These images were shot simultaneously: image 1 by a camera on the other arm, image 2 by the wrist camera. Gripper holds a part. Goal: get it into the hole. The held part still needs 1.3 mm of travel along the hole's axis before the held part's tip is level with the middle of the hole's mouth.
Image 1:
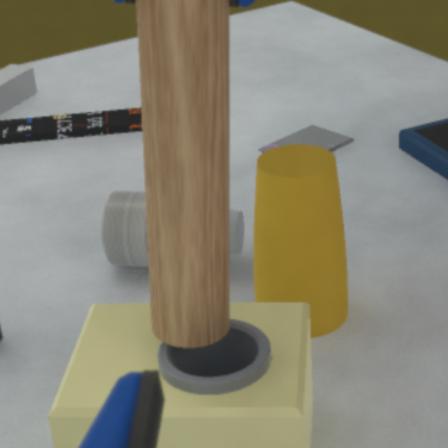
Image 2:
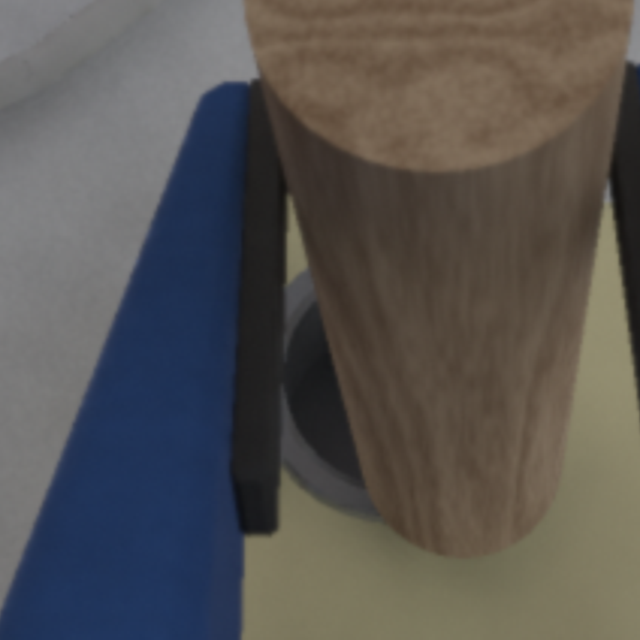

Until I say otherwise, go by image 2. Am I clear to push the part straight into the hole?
Not yet. Tilt the part's upper end 4° right, pivoting on its tip. Move the part 6 mm left and 8 mm up in the image. Then guide it straight in.
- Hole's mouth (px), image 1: (214, 348)
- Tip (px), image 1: (190, 325)
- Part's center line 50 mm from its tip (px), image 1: (186, 134)
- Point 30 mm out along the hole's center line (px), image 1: (203, 237)
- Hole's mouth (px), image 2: (392, 373)
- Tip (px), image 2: (461, 454)
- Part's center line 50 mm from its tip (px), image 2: (453, 308)
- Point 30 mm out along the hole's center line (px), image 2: (403, 283)
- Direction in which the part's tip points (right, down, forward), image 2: [0.09, 0.44, 0.89]
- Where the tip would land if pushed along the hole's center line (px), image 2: (460, 457)
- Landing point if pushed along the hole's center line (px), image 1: (191, 330)
